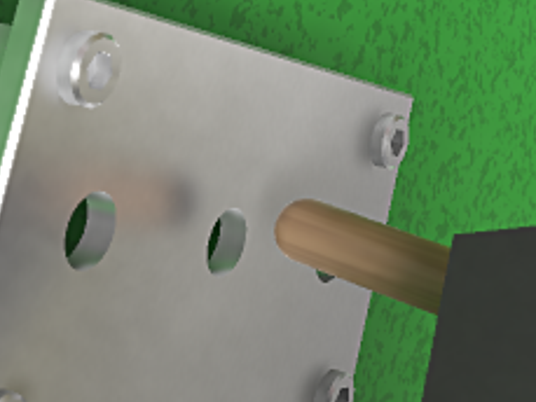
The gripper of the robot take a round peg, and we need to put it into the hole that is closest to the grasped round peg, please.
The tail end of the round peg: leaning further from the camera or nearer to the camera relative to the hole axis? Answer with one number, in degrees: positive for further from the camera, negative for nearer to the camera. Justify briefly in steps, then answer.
If it were straight, the round peg would be seen about 61° from end-on
It's seen about 57° from end-on
Its tail end leans 61 - 57 = 4° nearer to the camera, so its tip points further from the camera
Answer: -4
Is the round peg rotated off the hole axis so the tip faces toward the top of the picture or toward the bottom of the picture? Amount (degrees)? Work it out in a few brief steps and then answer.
Tip at (281, 221)
10 mm back along its center line: (372, 254)
If it were straight, that would be at (379, 243)
The difference has a component of 13.0 px toward the bottom of the picture
At about 11.83 px/mm, that's 13.0 / 11.83 = 1.1 mm
Its tail end leans asin(1.1 / 10) = 6° that way, so its tip points toward the top of the picture
Answer: Up, 6°
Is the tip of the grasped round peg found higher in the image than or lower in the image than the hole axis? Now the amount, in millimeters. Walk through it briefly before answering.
Tip at (281, 221), hole at (226, 242)
Gap along the axis ≈ 4.6 mm
Pushed straight in, it lands at (238, 211)
Its miss has a component of 32.8 px toward the top of the picture
Scale that way ≈ 11.42 px/mm
Offset = 32.8 / 11.42 = 2.9 mm
Answer: Higher, 2.9 mm
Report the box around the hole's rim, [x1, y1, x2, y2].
[206, 207, 246, 277]
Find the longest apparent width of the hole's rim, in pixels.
72 px
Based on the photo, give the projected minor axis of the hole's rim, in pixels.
36 px
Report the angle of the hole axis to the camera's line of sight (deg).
59°
